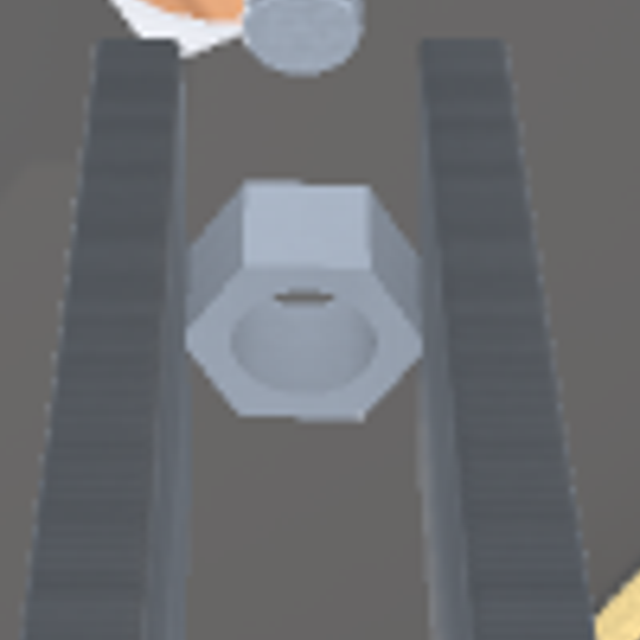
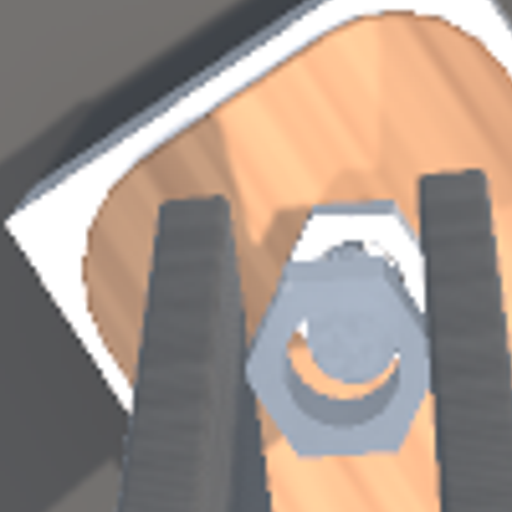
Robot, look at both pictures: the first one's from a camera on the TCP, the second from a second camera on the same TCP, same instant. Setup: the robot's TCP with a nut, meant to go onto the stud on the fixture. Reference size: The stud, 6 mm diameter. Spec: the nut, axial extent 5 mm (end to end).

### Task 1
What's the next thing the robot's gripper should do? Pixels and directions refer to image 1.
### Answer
Shift the nut 2.7 mm towards the camera. Then guide it straight on.
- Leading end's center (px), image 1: (303, 254)
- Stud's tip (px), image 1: (301, 34)
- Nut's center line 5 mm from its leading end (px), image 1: (303, 341)
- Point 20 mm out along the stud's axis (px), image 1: (304, 373)
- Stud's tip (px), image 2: (352, 337)
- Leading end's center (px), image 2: (343, 341)
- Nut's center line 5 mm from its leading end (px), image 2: (341, 367)
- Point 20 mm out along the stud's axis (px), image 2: (344, 434)
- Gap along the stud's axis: 11.3 mm
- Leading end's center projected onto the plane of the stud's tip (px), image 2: (348, 294)
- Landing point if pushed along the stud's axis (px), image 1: (301, 73)

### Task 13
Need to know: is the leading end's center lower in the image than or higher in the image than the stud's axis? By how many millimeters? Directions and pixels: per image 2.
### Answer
2.7 mm higher
